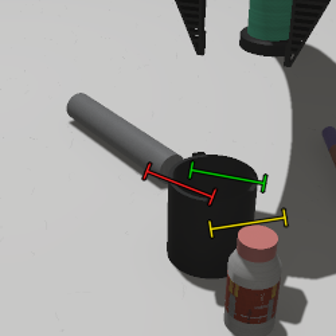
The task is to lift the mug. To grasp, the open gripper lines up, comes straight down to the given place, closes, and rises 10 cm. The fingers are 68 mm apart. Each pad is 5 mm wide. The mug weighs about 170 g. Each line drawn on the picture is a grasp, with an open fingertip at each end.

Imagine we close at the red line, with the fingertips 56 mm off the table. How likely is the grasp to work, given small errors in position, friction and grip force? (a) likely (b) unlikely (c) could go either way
a
